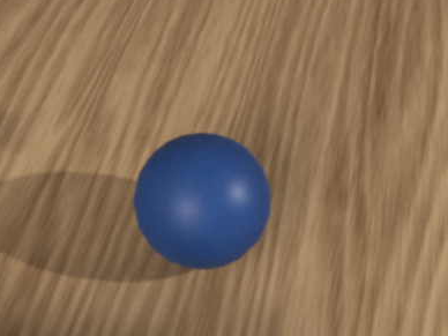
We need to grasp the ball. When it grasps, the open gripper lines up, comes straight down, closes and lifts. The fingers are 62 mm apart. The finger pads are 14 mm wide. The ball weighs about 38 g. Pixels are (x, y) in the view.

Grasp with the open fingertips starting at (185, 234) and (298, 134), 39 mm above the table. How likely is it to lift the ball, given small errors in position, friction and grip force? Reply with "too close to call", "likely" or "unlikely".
unlikely
